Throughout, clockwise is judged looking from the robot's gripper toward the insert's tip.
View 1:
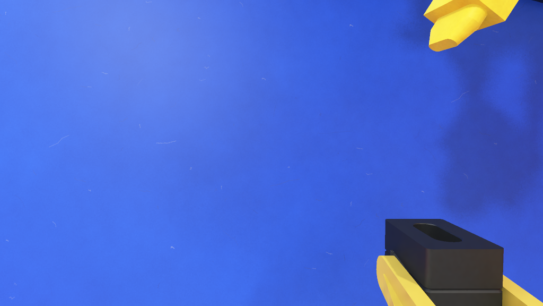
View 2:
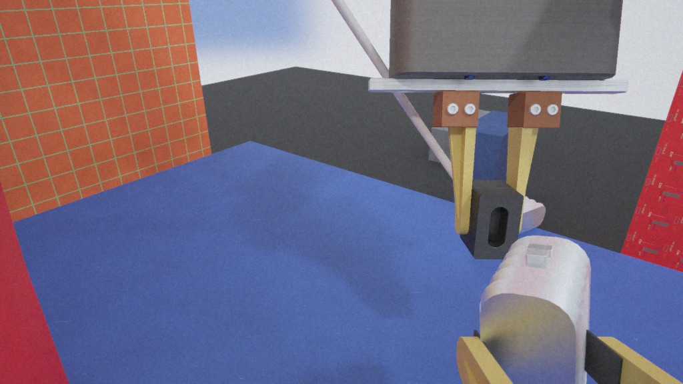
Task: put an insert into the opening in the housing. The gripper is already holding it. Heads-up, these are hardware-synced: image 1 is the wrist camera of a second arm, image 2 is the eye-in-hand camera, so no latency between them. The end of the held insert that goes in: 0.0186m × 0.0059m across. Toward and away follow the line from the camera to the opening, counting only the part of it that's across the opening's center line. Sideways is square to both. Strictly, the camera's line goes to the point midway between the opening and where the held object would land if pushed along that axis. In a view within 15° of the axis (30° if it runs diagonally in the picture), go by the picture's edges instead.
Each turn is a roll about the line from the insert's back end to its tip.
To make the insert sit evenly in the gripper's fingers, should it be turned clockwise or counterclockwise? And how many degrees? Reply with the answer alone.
Clockwise, 7°
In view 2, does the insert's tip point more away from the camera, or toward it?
Away
